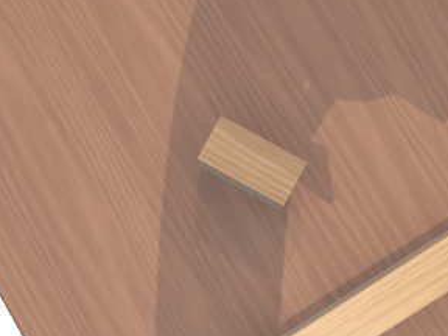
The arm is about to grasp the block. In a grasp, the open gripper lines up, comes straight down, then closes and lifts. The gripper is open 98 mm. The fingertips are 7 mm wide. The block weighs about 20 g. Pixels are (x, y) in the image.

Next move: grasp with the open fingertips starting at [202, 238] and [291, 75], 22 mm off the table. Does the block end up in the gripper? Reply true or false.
true
